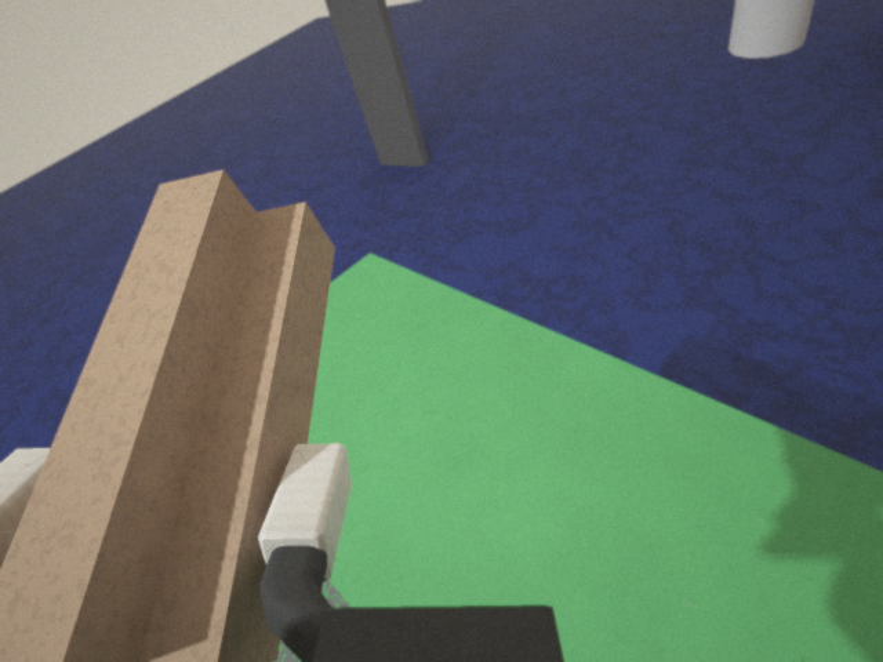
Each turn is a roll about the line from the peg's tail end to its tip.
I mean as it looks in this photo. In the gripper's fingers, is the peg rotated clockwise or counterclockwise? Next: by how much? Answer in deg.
Counterclockwise, 13.0°
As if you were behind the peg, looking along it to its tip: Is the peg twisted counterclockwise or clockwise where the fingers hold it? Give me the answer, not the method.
Counterclockwise
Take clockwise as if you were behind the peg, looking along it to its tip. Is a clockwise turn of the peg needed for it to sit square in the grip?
Yes
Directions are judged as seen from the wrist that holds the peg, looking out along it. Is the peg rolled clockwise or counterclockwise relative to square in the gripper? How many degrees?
Counterclockwise, 13.0°
